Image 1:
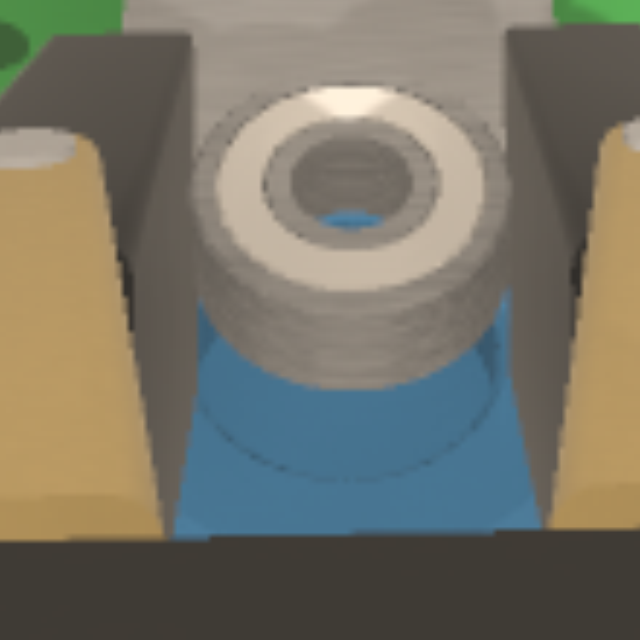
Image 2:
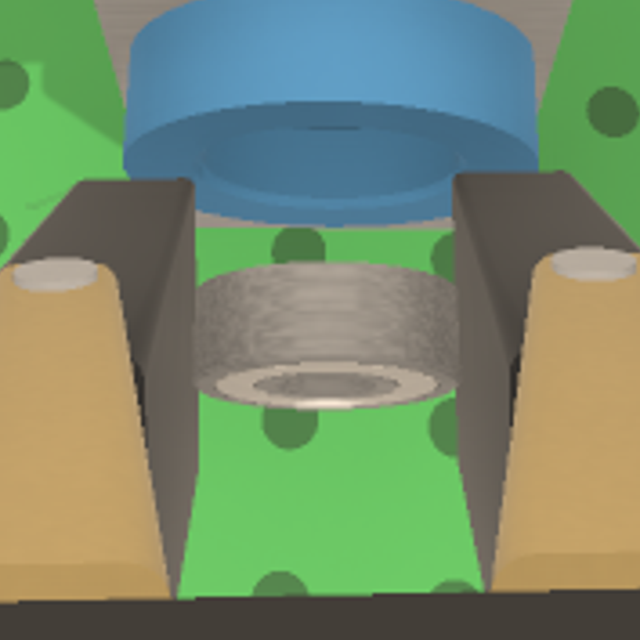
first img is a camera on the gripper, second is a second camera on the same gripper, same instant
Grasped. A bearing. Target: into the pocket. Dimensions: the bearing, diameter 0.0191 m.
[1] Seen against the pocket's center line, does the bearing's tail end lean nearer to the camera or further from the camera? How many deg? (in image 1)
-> 0°
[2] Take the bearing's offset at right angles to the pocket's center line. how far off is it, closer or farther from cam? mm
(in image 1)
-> closer, 2.6 mm
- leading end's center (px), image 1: (351, 258)
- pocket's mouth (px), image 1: (344, 335)
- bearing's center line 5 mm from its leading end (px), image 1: (351, 198)
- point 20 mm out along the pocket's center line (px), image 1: (349, 105)
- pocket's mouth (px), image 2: (330, 170)
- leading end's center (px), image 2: (326, 294)
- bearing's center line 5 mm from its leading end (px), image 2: (326, 365)
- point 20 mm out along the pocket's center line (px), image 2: (327, 445)
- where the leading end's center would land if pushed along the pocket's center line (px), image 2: (327, 159)
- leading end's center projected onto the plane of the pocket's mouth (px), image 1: (348, 369)
